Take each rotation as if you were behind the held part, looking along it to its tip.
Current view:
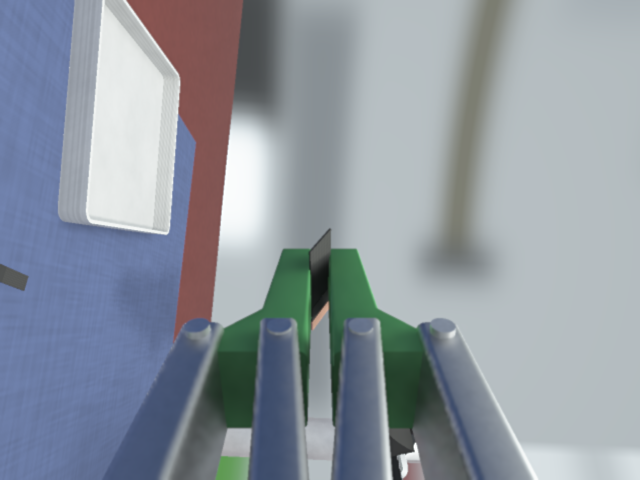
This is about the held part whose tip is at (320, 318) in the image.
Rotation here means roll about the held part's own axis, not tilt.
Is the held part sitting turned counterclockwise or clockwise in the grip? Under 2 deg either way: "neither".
clockwise
